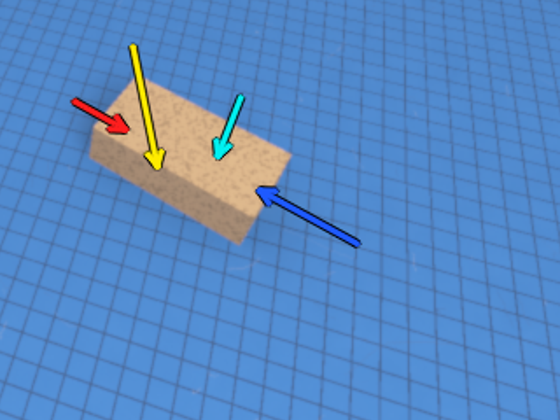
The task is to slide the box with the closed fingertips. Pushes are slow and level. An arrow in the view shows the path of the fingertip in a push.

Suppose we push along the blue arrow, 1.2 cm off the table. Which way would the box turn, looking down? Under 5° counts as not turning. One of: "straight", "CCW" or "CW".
straight
